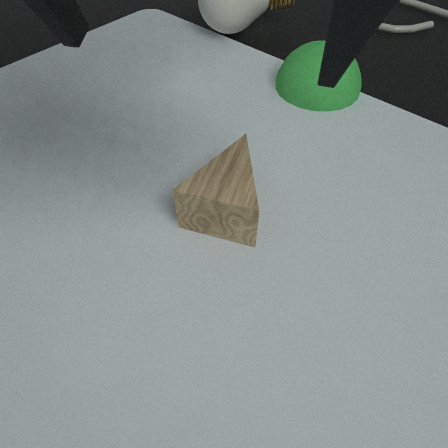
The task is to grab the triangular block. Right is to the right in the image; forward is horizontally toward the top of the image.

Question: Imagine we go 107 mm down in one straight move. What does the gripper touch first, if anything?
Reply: The table
